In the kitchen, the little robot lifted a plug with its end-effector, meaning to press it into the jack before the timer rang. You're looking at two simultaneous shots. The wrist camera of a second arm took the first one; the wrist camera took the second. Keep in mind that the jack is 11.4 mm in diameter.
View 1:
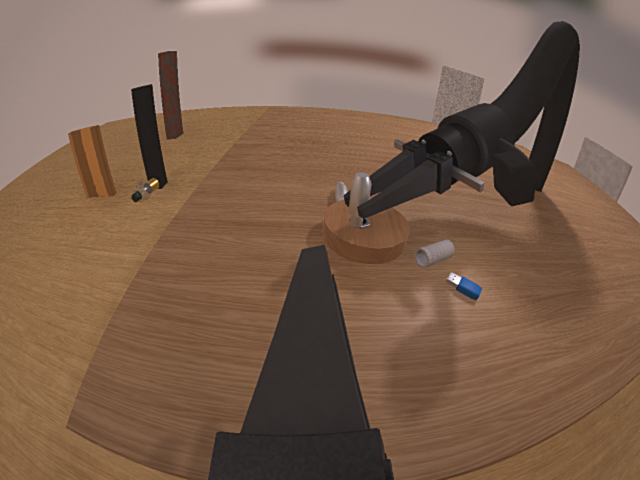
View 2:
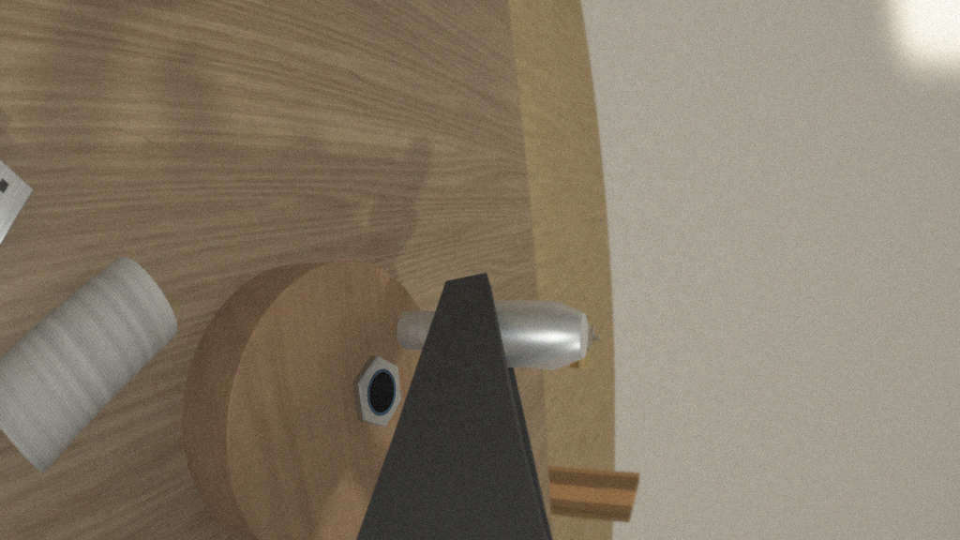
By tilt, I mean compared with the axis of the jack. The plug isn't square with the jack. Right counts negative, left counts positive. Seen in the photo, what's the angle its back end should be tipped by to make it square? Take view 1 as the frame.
-2°
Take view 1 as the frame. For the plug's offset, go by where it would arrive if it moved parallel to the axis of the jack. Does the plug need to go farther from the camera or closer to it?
Farther from the camera, by 17.6 mm.
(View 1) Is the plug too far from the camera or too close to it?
Too close to the camera, by 17.6 mm.
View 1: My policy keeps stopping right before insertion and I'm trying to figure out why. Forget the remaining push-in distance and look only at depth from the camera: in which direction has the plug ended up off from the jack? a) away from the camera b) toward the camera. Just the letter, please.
b
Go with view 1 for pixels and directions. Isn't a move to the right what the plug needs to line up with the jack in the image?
Yes
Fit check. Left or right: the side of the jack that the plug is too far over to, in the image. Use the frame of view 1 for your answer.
Left
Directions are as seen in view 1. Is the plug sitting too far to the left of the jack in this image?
Yes
